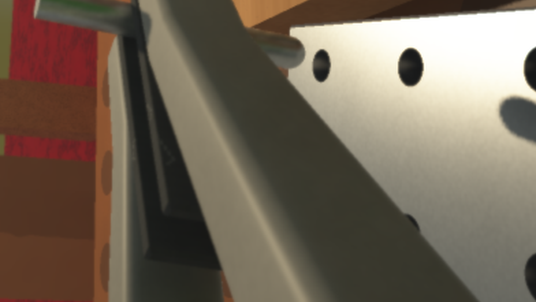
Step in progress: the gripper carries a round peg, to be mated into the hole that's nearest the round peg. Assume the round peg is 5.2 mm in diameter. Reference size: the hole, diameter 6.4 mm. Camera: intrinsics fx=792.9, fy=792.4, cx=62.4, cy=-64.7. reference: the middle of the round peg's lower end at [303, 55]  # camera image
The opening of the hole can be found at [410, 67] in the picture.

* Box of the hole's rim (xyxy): [397, 47, 423, 86]
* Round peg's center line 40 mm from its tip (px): [55, 4]
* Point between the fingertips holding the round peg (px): [160, 15]
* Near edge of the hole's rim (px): [423, 68]
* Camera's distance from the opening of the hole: 14.2 cm
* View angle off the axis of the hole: 53°
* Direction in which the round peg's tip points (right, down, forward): [0.97, 0.21, 0.11]
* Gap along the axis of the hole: 19 mm
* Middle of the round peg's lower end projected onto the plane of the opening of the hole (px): [410, 67]
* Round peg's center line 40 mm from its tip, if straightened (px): [56, 28]

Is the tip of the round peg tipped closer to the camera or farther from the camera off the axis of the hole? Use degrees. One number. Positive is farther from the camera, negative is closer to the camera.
-6

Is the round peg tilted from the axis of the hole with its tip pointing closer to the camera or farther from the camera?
Closer

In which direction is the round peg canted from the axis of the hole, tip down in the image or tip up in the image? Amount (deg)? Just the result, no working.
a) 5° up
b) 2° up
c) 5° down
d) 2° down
c

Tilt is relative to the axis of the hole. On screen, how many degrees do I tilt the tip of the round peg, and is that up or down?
5°, up
